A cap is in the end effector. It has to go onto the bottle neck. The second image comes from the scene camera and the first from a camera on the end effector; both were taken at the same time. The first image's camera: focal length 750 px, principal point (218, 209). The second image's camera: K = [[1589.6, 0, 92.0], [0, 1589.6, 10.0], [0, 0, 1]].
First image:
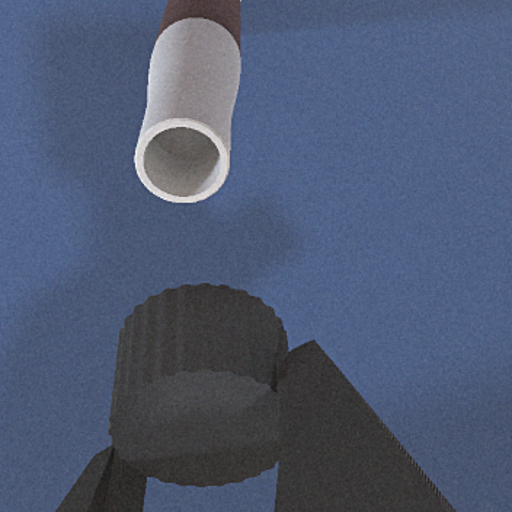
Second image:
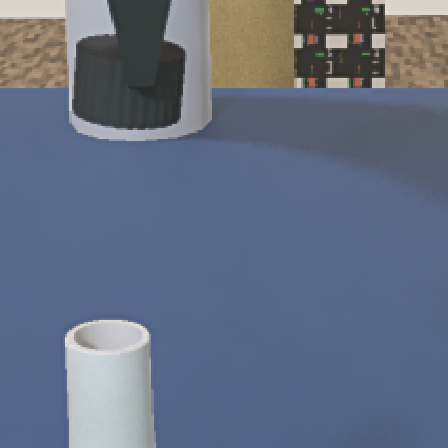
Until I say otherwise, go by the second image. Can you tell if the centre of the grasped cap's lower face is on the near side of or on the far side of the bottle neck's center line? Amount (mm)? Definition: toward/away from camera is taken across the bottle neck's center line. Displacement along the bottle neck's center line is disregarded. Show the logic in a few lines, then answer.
The second image: leading end at (125, 113), bottle neck at (107, 335)
The first image: leading end at (203, 345), bottle neck at (182, 162)
Let g be the gap along the axis, d the offset away from the second image's camera, and s the offset to the right in the second image
s ≈ 5.2 mm
In the second image it looks 41.4 mm out along the axis: 0.92 g + 0.4 d = 41.4
In the first image it looks 21.9 mm out along the axis: 0.46 g - 0.61 d + 0.65 s = 21.9
Solving: g = 43.8 mm, d = 2.7 mm
Answer: Far side, 2.7 mm
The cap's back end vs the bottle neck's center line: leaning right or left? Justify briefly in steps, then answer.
Leading end at (125, 113)
10 mm back along its center line: (130, 62)
If it were straight, that would be at (124, 62)
The difference has a component of 6.1 px right
At about 5.28 px/mm, that's 6.1 / 5.28 = 1.2 mm
Its back end leans asin(1.2 / 10) = 7° that way, so its leading end points left
Answer: Right
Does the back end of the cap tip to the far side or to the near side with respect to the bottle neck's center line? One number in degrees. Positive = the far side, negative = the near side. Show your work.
If it were straight, the cap would be seen about 74° from end-on
It's seen about 73° from end-on
Its back end leans 74 - 73 = 1° to the near side, so its leading end points to the far side
Answer: -1
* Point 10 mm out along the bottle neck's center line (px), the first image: (178, 191)
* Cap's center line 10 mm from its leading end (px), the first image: (203, 411)
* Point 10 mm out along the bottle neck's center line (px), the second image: (105, 287)
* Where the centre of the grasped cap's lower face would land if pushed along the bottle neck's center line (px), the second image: (133, 328)
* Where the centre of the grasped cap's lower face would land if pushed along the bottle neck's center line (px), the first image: (213, 176)
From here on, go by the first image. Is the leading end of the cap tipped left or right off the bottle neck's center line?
Left
